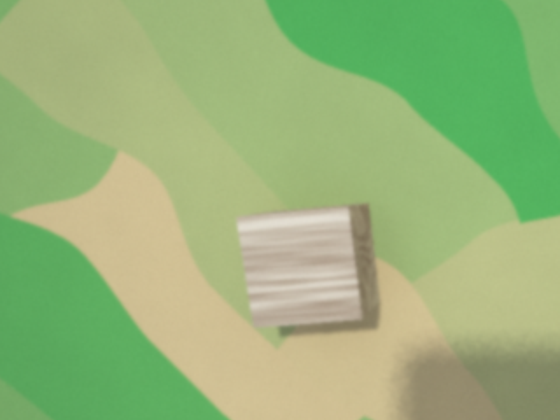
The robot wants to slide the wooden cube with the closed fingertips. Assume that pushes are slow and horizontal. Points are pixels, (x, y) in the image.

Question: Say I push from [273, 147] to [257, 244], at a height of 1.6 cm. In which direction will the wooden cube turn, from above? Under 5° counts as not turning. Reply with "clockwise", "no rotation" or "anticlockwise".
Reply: anticlockwise
